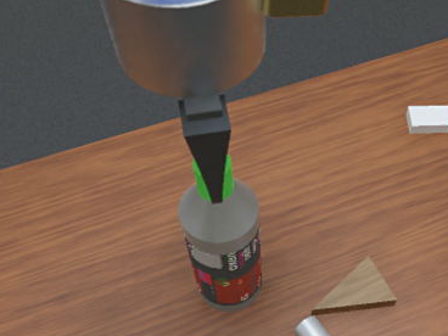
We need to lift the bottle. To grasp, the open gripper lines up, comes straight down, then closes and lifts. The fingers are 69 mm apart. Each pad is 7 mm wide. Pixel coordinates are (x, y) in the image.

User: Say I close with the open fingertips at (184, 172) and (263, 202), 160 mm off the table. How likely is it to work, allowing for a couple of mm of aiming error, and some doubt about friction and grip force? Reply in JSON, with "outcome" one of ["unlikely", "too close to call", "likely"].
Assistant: {"outcome": "likely"}
